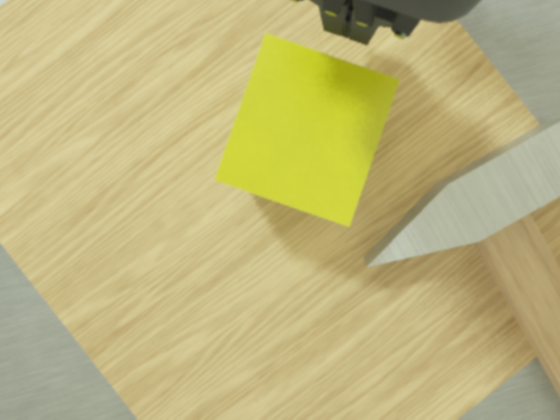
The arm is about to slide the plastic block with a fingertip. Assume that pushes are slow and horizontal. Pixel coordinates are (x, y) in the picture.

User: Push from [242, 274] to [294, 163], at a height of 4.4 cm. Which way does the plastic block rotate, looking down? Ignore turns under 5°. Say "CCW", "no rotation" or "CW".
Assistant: no rotation

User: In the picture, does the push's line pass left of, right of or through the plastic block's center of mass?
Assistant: Through it

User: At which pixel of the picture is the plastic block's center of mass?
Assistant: [309, 133]

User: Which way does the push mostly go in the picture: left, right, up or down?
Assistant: up
